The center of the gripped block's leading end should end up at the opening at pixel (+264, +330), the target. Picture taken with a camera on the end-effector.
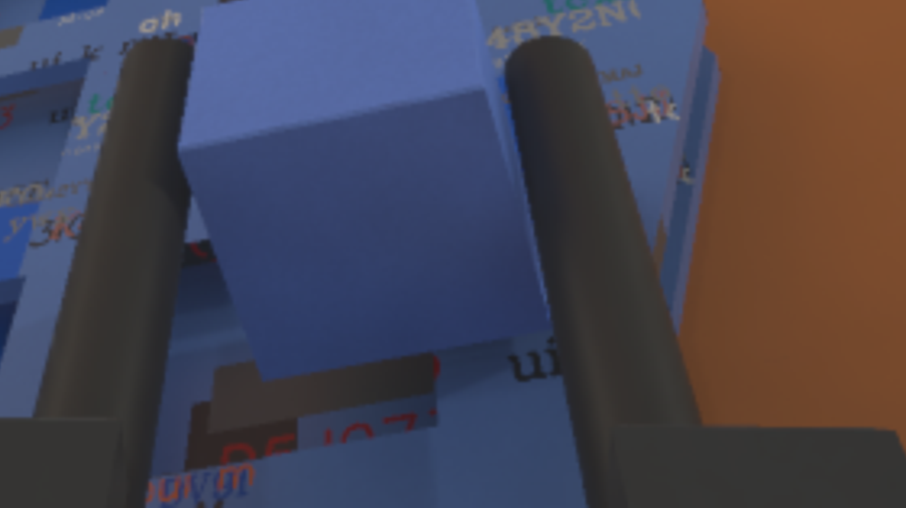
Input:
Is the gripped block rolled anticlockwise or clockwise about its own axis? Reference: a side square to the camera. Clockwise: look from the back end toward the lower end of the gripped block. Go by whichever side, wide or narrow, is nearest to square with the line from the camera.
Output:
clockwise
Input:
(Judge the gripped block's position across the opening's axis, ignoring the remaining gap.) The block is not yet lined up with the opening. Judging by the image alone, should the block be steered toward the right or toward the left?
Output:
Toward the left
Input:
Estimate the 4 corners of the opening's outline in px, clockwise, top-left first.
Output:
(127, 255), (419, 196), (438, 425), (79, 489)
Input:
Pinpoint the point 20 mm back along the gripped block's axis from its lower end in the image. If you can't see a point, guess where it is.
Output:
(356, 127)
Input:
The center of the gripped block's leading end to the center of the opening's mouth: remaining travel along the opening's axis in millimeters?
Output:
2 mm
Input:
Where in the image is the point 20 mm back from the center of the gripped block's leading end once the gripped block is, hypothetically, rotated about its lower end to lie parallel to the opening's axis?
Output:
(355, 127)
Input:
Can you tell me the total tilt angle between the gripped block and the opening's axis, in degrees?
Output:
0
